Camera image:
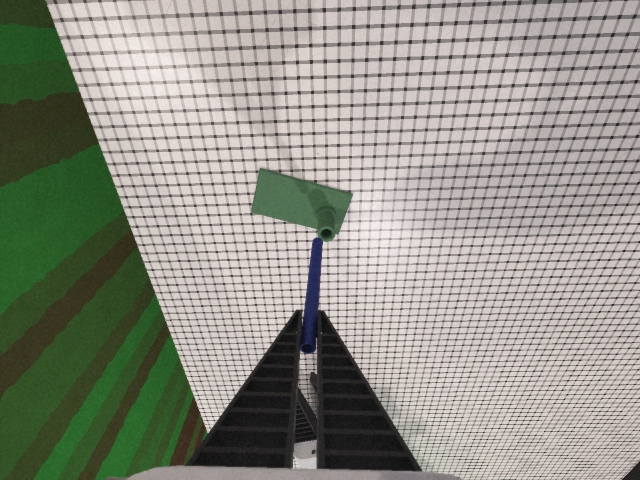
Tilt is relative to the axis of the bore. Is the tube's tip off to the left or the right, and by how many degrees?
The right, 2°
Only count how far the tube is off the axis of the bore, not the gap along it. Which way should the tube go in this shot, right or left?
It should go right.
